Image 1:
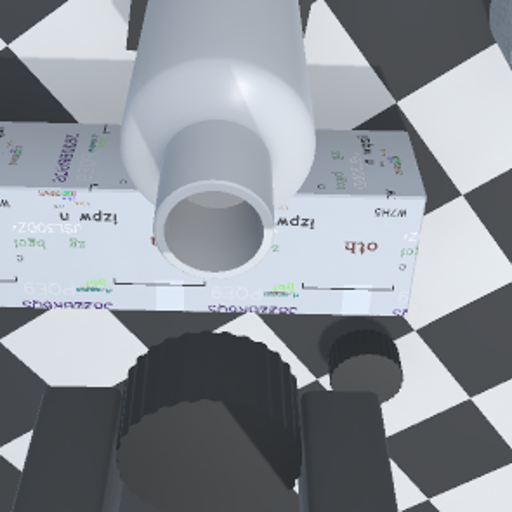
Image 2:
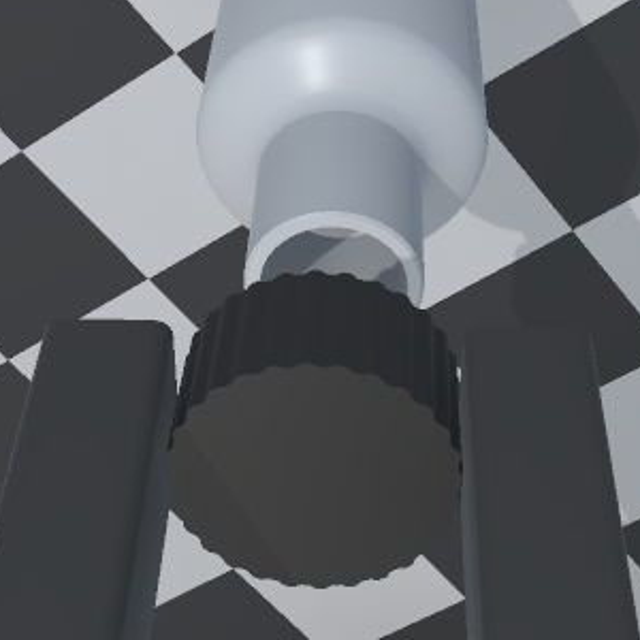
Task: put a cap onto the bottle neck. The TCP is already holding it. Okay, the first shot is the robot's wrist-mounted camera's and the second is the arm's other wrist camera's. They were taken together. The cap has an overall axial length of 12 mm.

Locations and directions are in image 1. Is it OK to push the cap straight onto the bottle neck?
Not yet. Tilt the cap's rear end 2.6 deg to the near side, pivoting on its leading end. Move the cap 0.001 m left and 0.010 m to the near side. Then slide it straight on.

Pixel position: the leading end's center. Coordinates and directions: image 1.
(211, 393)

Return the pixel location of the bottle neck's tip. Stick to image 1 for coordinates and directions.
(213, 232)

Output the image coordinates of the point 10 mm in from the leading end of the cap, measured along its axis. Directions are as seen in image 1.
(209, 450)

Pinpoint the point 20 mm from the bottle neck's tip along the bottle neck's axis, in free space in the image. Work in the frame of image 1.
(210, 315)

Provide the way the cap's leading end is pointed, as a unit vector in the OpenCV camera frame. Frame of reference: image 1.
[0.00, -0.59, 0.81]

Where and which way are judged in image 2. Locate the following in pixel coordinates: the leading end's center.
(321, 382)

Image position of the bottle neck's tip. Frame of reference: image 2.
(333, 286)

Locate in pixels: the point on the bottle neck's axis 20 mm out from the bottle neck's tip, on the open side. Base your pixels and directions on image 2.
(326, 421)

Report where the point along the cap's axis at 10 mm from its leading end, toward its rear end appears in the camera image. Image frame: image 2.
(315, 462)

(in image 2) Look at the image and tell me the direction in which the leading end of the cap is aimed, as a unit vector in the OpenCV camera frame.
[0.04, -0.45, 0.89]

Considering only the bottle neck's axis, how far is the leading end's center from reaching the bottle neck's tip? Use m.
0.025 m

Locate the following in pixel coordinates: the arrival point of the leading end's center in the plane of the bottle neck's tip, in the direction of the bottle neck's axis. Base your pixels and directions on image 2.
(332, 211)

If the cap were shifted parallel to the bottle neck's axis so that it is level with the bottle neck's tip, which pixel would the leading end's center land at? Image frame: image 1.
(215, 282)

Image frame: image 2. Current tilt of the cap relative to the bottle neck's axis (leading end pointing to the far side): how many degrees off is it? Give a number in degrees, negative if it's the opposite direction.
2.5

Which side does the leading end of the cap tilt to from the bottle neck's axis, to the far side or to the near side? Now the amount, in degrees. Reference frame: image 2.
2.5 deg to the far side
